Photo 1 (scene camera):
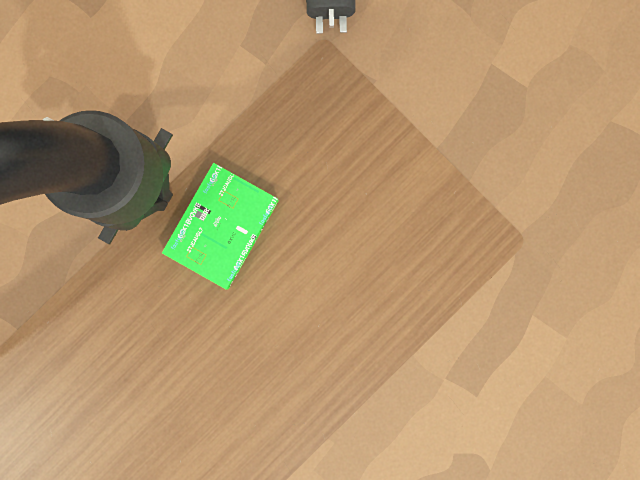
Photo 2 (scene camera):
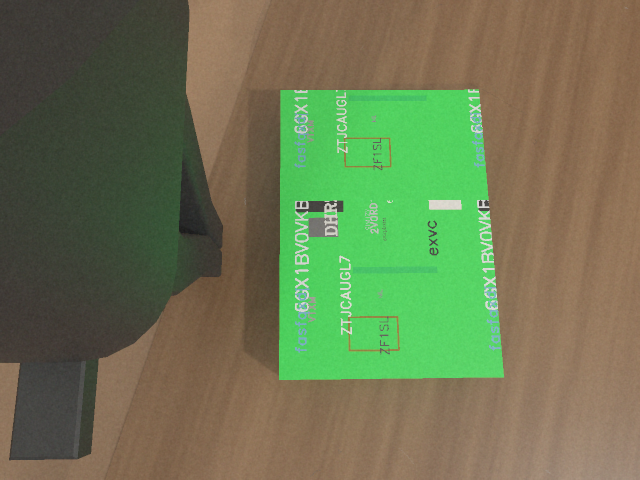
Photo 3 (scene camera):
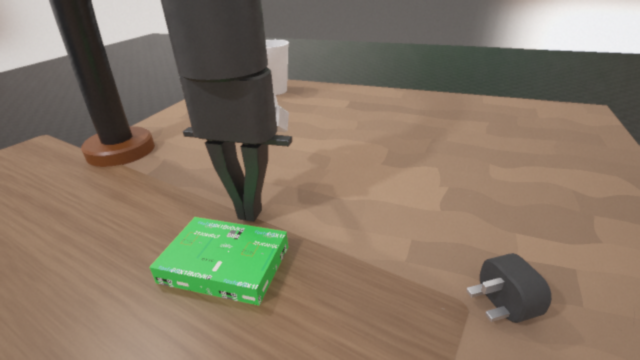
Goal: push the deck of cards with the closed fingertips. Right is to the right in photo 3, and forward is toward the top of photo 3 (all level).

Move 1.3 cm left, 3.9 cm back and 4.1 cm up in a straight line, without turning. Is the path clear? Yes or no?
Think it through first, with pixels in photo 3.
Path of the gripper's tip: (250, 214) to (221, 205)
Height above the table: 0.6 cm to 4.7 cm
Nothing is in the way.
Answer: Yes
